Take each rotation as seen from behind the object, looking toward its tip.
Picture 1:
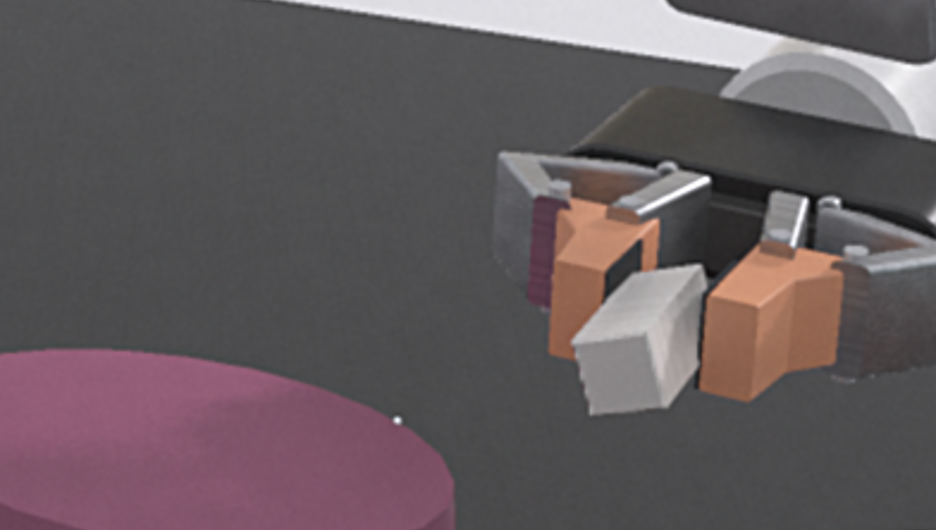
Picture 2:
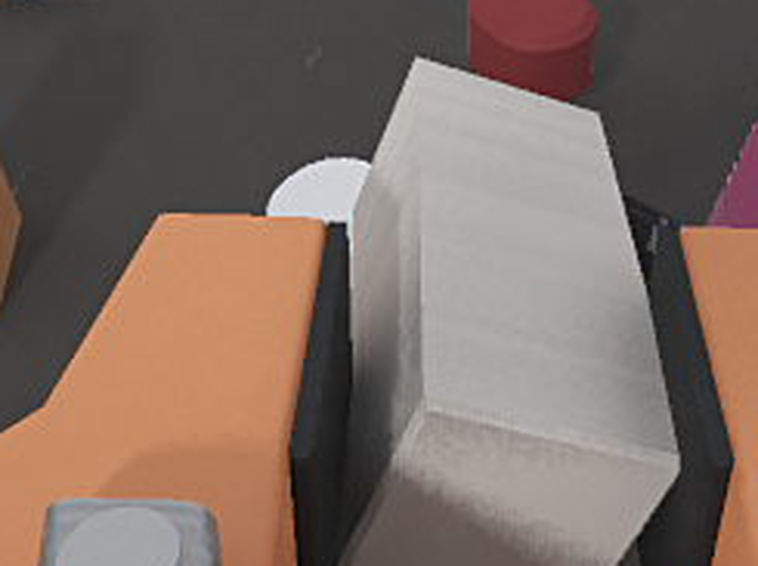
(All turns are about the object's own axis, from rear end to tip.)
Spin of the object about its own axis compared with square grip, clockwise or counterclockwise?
Clockwise
